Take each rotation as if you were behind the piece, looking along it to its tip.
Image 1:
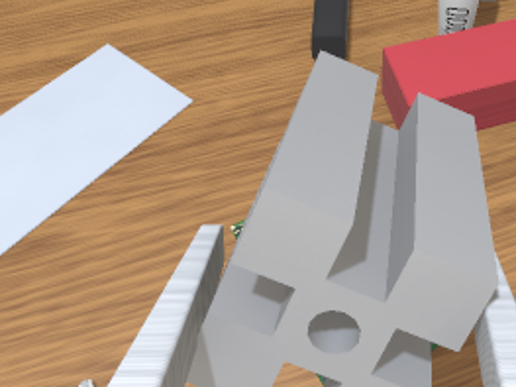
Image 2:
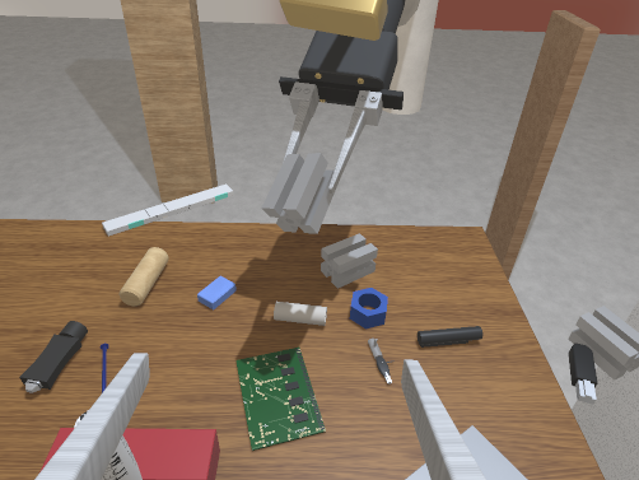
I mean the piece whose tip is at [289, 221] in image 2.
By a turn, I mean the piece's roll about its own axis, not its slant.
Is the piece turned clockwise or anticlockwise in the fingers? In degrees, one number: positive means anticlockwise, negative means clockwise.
-21
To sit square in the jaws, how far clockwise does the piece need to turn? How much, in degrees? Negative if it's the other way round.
-21
